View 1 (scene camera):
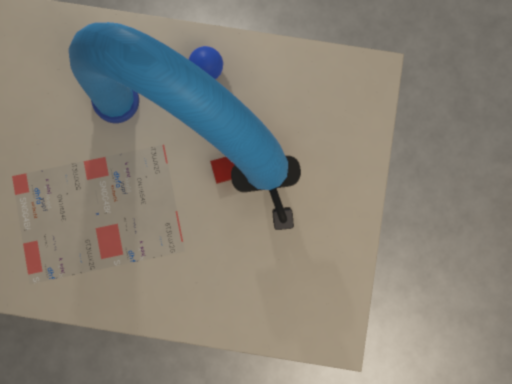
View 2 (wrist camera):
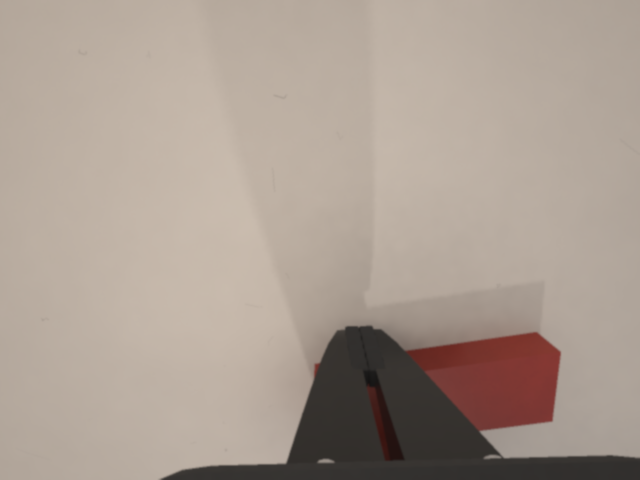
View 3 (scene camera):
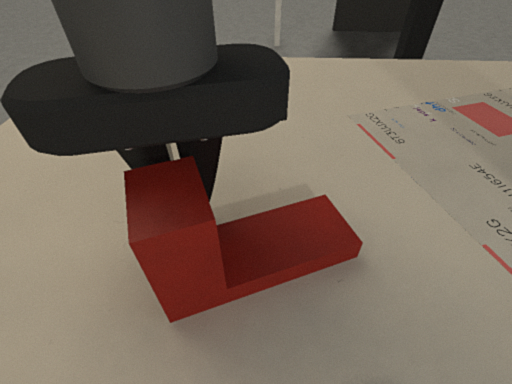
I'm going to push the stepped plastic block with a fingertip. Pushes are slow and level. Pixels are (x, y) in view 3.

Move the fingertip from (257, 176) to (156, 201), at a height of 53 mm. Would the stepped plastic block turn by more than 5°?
Yes
